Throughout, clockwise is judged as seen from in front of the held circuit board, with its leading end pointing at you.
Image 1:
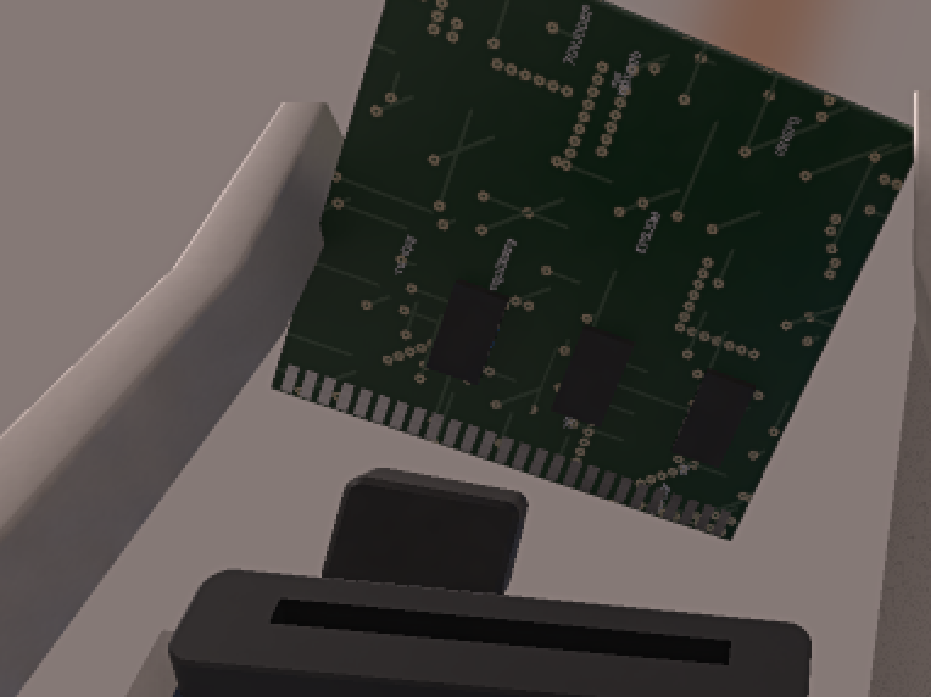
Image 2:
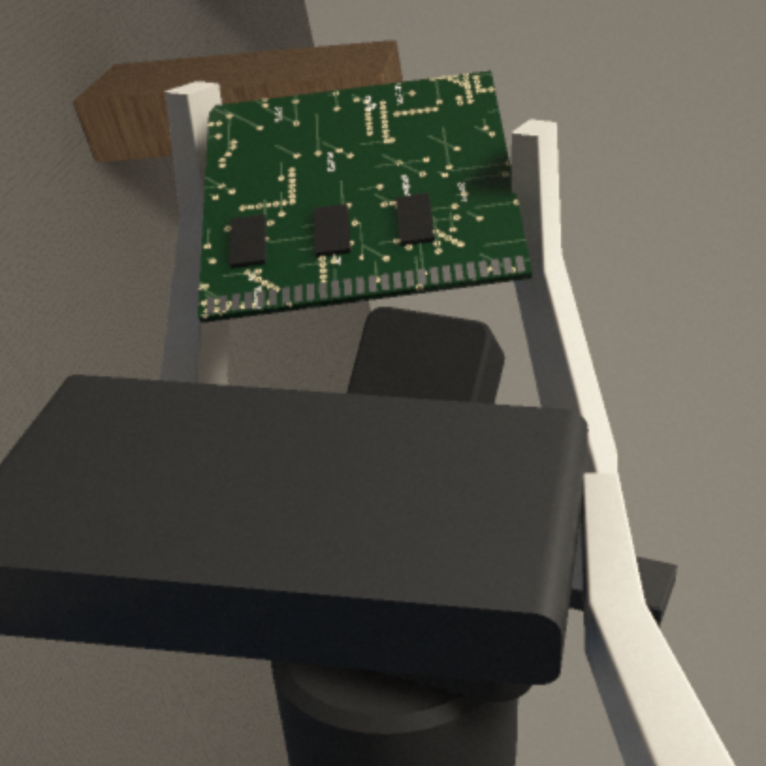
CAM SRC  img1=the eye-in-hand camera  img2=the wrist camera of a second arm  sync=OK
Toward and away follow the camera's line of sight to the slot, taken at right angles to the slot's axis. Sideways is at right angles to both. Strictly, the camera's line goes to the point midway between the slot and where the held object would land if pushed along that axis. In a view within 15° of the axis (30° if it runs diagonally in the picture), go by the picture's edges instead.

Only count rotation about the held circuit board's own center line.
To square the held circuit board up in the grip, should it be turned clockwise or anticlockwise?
Anticlockwise
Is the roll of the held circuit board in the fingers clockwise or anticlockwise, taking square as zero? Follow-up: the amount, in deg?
3 degrees clockwise
